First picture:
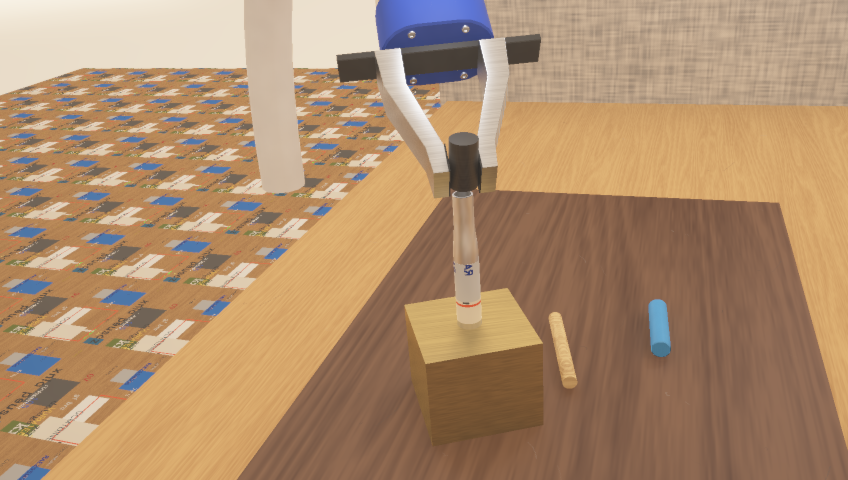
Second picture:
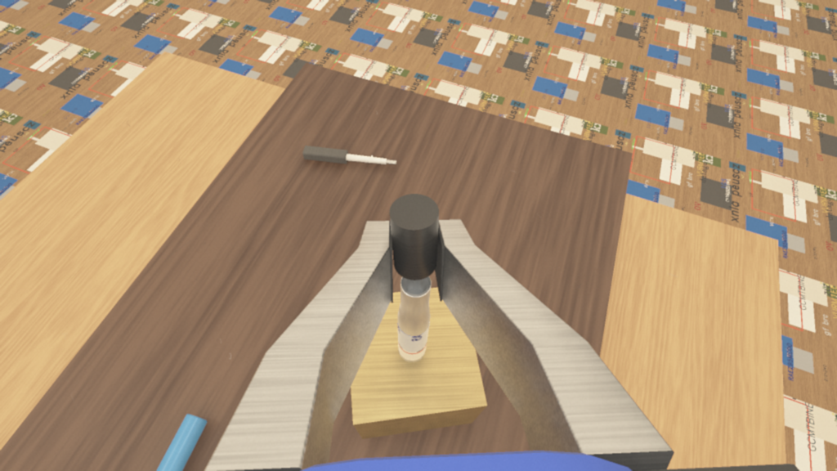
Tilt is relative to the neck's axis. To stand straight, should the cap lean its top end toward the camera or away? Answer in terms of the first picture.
away
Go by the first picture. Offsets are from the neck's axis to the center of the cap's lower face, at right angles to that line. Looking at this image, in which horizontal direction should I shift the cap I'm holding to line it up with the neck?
To the left.
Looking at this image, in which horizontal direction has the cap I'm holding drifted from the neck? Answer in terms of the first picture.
To the right.
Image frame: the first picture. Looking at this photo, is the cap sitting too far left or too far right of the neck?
It's sitting too far right.
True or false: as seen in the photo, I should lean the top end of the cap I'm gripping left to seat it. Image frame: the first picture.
True
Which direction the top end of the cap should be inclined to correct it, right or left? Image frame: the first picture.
It should be inclined to the left.
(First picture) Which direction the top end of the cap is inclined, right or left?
It is inclined to the right.
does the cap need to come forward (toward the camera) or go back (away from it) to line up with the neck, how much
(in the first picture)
back, 5.0 mm
